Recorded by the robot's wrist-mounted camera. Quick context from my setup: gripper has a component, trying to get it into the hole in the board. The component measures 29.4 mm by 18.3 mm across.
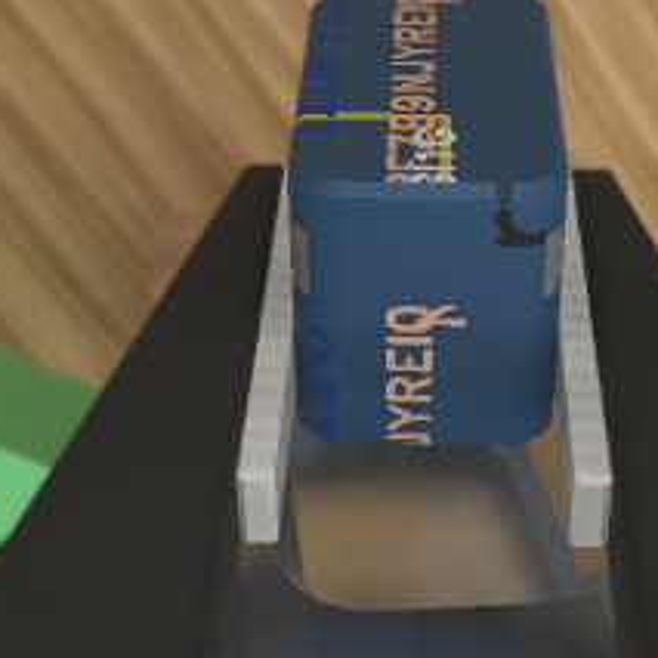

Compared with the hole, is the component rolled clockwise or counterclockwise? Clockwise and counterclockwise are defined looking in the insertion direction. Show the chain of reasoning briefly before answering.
Across its leading end, its midline runs from (318, 317) to (533, 320)
Matched to the hole, that would run from (318, 329) to (531, 308)
So it's rolled about 10° clockwise
So: Clockwise

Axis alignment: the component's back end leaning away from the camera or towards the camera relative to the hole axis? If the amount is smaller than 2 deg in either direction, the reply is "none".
Towards

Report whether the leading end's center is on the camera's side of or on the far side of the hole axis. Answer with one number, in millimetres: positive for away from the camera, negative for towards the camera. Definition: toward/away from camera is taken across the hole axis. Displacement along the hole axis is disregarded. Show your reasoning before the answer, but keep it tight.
Leading end at (426, 318), hole at (420, 463)
Gap along the axis ≈ 10.5 mm
Pushed straight in, it lands at (416, 436)
Its miss has a component of 26.0 px away from the camera
Scale that way ≈ 6.82 px/mm
Offset = 26.0 / 6.82 = 3.8 mm
So: 3.8

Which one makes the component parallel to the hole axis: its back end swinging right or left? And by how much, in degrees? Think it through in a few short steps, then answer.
Leading end at (426, 318)
20 mm back along its center line: (428, 97)
If it were straight, that would be at (445, 74)
The difference has a component of 14.4 px left
At about 13.77 px/mm, that's 14.4 / 13.77 = 1.0 mm
Its back end leans asin(1.0 / 20) = 3° that way, so its leading end points right
So: Right, 3 deg

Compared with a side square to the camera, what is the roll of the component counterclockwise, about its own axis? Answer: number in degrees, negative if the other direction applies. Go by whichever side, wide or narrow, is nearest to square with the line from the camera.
0

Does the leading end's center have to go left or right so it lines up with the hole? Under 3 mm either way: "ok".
ok

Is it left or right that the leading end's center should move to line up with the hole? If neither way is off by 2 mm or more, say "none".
none

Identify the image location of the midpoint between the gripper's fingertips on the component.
(427, 190)

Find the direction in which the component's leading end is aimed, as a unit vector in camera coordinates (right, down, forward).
[-0.01, 0.87, 0.50]

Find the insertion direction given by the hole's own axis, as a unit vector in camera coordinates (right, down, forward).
[-0.07, 0.95, 0.31]

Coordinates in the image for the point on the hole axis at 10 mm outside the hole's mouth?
(429, 347)

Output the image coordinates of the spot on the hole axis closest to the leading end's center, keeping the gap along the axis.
(430, 342)
